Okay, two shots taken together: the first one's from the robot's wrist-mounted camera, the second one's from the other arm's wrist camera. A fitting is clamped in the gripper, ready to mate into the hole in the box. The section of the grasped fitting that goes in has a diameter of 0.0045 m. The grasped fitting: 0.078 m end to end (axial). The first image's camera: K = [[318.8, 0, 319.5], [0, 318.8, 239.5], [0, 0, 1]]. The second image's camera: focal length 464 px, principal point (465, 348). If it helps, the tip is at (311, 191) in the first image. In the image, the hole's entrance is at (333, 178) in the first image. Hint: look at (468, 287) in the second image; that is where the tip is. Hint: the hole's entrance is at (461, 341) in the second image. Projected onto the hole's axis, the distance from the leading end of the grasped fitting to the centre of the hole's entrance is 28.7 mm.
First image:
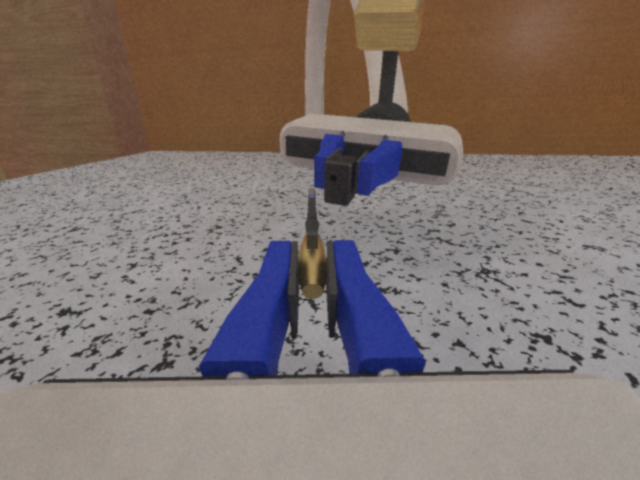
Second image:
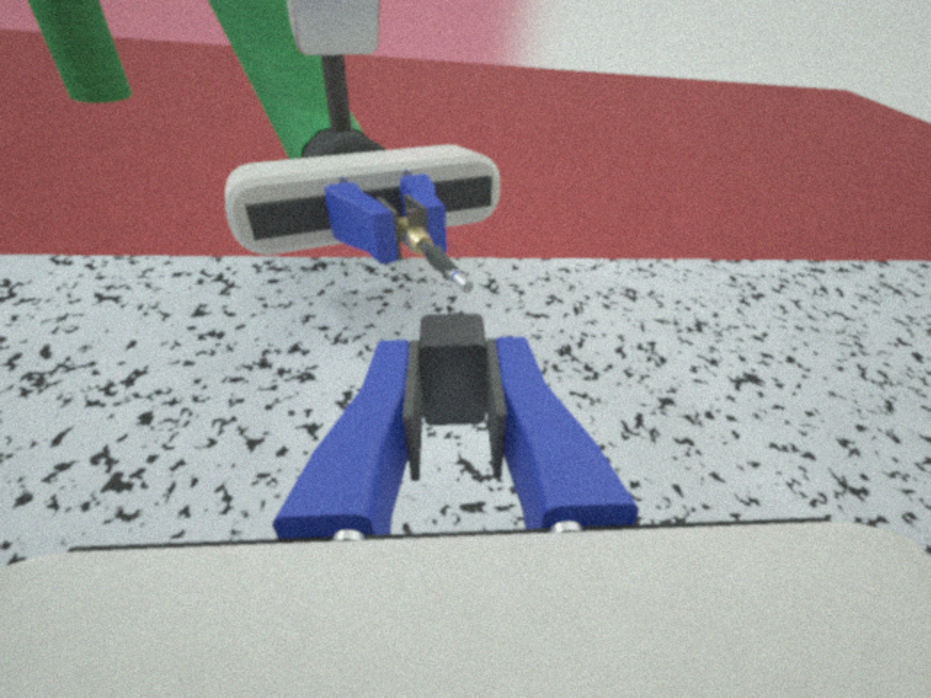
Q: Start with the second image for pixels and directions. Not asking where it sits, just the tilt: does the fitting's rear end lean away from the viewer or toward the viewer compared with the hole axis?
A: Away
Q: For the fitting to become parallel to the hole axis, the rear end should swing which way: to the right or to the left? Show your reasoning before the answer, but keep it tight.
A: Tip at (468, 287)
50 mm back along its center line: (420, 243)
If it were straight, that would be at (462, 228)
The difference has a component of 43.3 px to the left
At about 2.36 px/mm, that's 43.3 / 2.36 = 18.3 mm
Its rear end leans asin(18.3 / 50) = 21° that way, so its tip points to the right
Final answer: Right
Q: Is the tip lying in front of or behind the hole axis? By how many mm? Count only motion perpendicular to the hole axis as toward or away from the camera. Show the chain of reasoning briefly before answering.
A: The second image: tip at (468, 287), hole at (461, 341)
The first image: tip at (311, 191), hole at (333, 178)
Let g be the gap along the axis, d the offset away from the second image's camera, and s the offset to the right in the second image
s ≈ 3.3 mm
In the second image it looks 18.3 mm out along the axis: 0.6 g - 0.8 d + 0.02 s = 18.3
In the first image it looks 13.1 mm out along the axis: 0.43 g + 0.73 d + 0.53 s = 13.1
Solving: g = 28.6 mm, d = -1.3 mm
Final answer: In front, 1.3 mm
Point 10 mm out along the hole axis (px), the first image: (327, 183)
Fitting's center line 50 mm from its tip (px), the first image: (312, 245)
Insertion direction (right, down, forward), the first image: [0.34, -0.47, 0.81]
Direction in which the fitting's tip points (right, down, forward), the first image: [-0.02, -0.59, 0.81]
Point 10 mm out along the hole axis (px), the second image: (460, 322)
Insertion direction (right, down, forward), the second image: [0.04, 0.61, -0.79]
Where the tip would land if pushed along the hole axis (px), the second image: (472, 336)
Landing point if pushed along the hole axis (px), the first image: (328, 175)
